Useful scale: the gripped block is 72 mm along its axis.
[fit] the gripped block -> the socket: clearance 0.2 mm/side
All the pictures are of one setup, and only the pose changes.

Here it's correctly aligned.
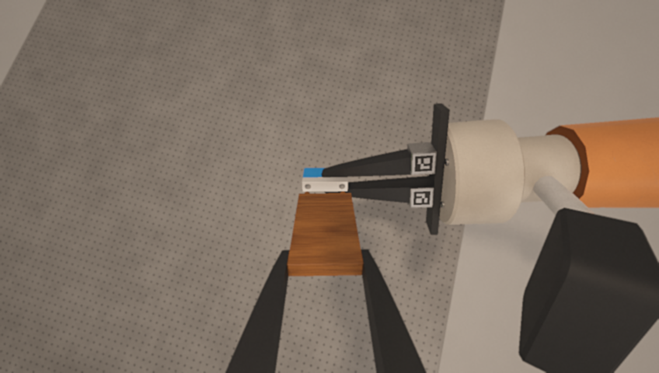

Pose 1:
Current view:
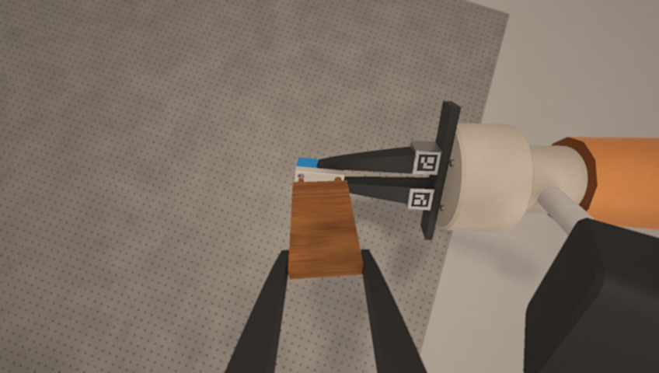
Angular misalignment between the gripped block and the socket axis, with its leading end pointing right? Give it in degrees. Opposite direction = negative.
-3.8
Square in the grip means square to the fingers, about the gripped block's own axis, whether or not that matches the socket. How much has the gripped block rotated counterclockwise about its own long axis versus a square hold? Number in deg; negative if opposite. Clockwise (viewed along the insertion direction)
-0.3
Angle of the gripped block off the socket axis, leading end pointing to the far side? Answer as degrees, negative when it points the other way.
-11.3

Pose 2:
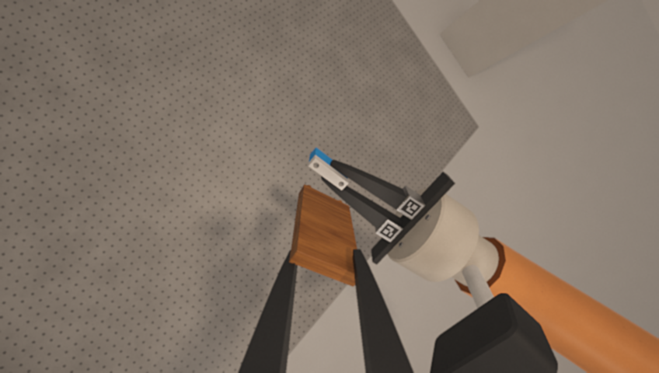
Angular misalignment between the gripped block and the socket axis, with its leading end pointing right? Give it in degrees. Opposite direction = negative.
-1.0
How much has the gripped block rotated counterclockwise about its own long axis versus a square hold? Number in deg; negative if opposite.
-30.2
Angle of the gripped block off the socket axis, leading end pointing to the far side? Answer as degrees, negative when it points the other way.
1.1

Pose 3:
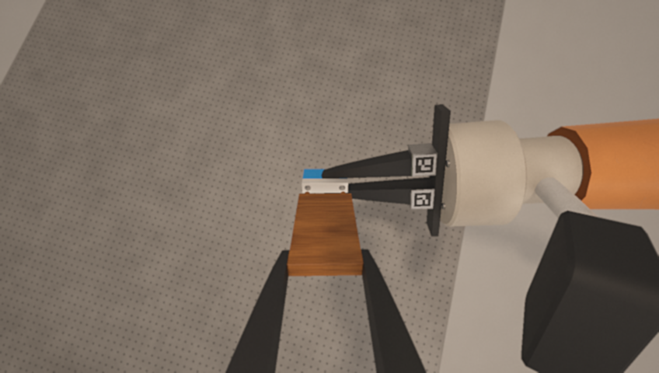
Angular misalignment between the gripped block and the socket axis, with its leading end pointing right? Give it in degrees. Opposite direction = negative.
0.1
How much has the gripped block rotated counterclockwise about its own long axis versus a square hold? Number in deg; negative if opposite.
0.0
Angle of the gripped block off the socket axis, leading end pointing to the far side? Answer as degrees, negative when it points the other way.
0.1

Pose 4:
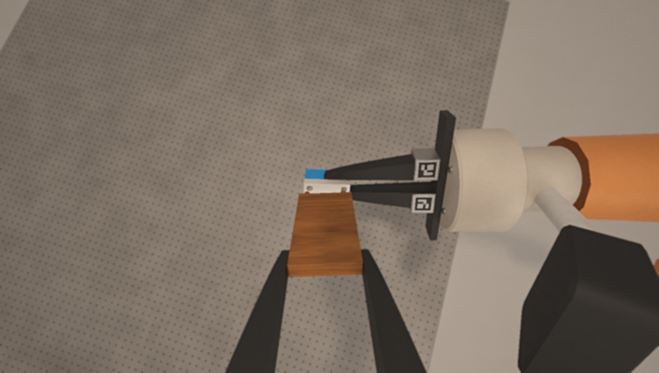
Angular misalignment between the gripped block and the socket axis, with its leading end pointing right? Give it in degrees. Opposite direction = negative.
0.1
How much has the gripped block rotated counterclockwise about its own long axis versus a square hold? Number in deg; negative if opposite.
2.0
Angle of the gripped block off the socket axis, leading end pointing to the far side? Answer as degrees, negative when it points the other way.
0.6

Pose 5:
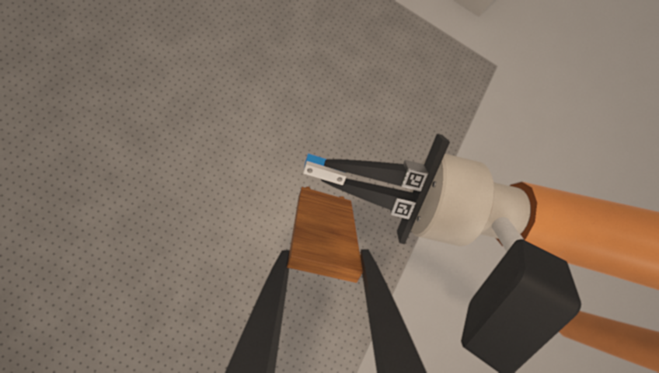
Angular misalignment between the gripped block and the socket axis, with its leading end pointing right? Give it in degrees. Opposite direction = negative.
0.0
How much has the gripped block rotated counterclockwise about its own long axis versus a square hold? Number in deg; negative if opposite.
-18.7
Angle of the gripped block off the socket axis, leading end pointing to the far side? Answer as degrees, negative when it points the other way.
0.0
